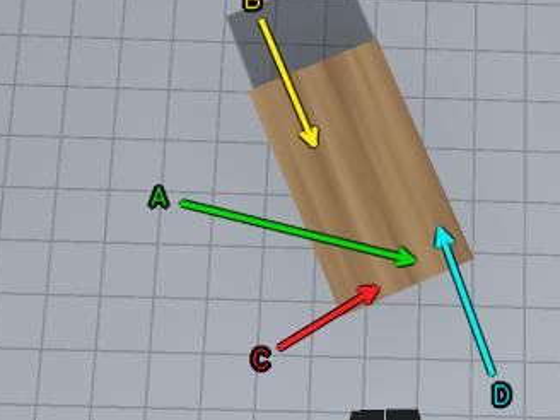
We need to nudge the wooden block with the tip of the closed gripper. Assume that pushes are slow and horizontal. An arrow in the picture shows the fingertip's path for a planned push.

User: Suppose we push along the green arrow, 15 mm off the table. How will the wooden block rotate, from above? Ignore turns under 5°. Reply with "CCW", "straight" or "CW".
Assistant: CCW
